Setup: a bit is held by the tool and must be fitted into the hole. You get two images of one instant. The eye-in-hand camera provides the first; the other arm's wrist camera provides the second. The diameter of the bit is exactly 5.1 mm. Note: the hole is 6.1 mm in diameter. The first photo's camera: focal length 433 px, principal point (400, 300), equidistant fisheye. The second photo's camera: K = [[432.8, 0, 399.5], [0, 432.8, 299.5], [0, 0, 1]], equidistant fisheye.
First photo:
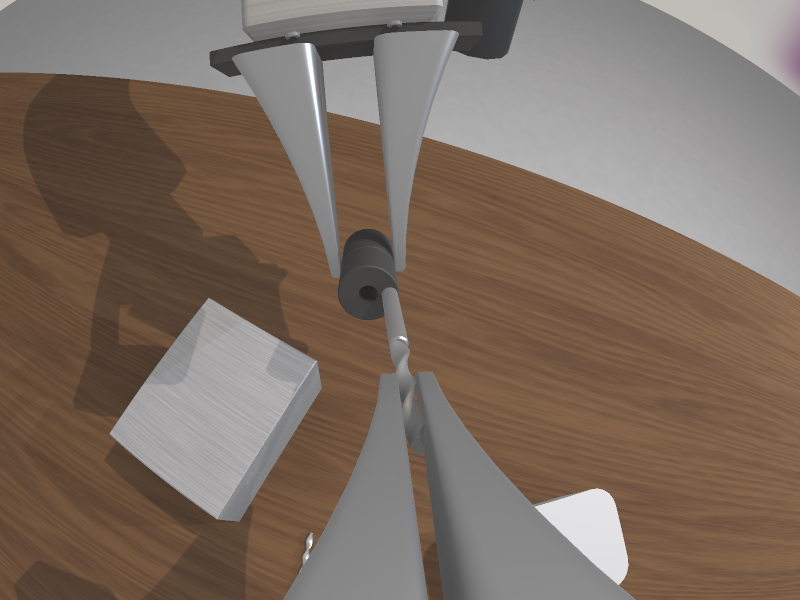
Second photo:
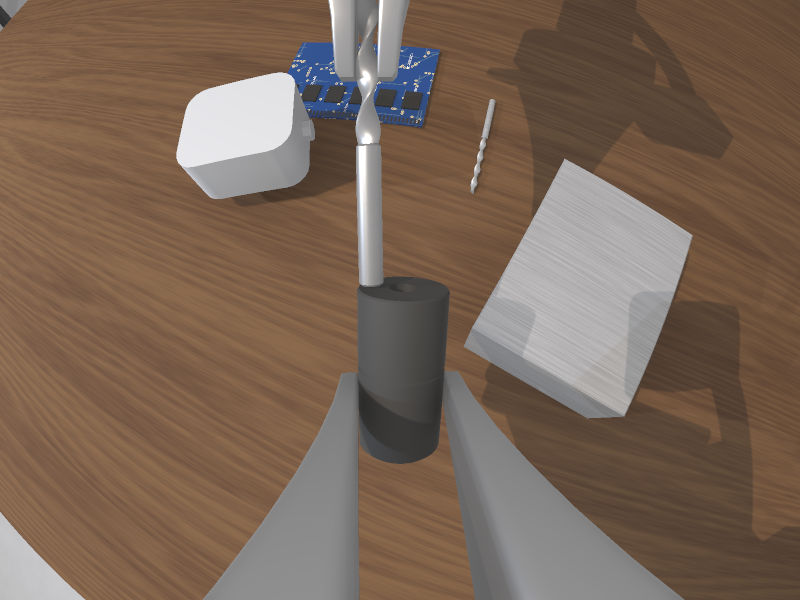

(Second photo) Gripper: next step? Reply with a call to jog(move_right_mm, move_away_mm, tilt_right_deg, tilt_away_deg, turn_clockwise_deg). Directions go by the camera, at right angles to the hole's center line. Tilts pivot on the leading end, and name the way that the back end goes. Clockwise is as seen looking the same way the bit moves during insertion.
jog(6.8, 0.0, 2, -2, 0)

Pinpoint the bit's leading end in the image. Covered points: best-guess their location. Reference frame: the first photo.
(389, 293)

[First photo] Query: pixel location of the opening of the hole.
(368, 294)

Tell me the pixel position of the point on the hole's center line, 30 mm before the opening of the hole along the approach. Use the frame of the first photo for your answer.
(368, 345)

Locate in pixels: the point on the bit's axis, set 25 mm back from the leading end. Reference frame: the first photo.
(397, 336)

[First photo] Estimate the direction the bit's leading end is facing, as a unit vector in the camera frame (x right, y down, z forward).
[-0.11, -0.47, 0.87]

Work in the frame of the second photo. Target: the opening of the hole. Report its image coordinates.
(403, 287)

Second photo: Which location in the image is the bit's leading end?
(371, 284)

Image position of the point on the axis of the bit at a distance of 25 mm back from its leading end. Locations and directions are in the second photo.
(368, 164)

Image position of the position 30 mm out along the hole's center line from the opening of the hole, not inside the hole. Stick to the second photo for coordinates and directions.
(407, 142)

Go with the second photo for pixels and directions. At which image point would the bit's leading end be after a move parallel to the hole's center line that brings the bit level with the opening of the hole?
(371, 287)

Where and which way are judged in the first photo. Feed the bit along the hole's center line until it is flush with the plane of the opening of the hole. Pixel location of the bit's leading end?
(389, 292)
